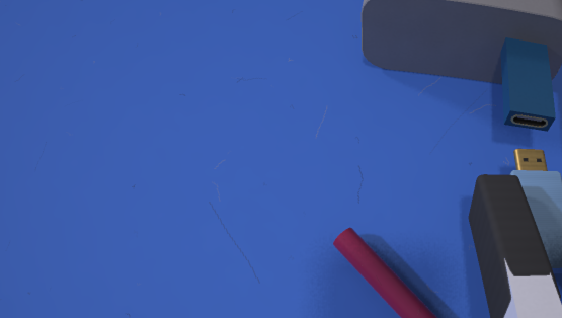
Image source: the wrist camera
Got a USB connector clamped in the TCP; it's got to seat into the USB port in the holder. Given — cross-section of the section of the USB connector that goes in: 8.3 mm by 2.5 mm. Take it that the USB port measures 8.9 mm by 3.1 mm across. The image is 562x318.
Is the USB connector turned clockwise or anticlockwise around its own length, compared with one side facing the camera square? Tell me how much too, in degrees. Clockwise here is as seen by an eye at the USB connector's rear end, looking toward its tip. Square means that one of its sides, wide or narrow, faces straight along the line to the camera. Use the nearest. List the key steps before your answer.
Across its tip, its midline runs from (513, 150) to (543, 151)
Square to the camera, that would run from (513, 153) to (544, 148)
So it's rolled about 24° clockwise
So: Clockwise, 24°
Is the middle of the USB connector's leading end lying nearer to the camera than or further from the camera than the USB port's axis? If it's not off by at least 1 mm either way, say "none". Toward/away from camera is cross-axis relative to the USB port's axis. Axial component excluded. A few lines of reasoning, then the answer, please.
Tip at (528, 150), USB port at (529, 121)
Gap along the axis ≈ 7.8 mm
Pushed straight in, it lands at (527, 125)
Its miss has a component of 4.1 px further from the camera
Scale that way ≈ 2.16 px/mm
Offset = 4.1 / 2.16 = 1.9 mm
So: Further
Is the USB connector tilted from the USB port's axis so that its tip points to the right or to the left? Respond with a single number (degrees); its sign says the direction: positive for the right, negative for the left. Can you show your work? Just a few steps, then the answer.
Tip at (528, 150)
20 mm back along its center line: (540, 224)
If it were straight, that would be at (530, 224)
The difference has a component of 9.9 px to the right
At about 4.14 px/mm, that's 9.9 / 4.14 = 2.4 mm
Its rear end leans asin(2.4 / 20) = 7° that way, so its tip points to the left
So: -7
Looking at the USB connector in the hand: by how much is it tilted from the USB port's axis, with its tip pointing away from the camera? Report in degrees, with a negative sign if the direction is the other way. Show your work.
If it were straight, the USB connector would be seen about 59° from end-on
It's seen about 62° from end-on
Its rear end leans 62 - 59 = 3° further from the camera, so its tip points nearer to the camera
So: -3
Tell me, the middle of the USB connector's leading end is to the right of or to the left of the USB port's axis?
Left
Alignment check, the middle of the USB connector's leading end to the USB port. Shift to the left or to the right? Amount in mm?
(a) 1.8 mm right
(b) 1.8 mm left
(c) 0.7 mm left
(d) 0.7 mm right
d
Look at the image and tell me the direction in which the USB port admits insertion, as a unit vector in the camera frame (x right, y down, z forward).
[0.13, -0.92, 0.36]
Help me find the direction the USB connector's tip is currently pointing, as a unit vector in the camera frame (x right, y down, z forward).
[0.00, -0.93, 0.36]
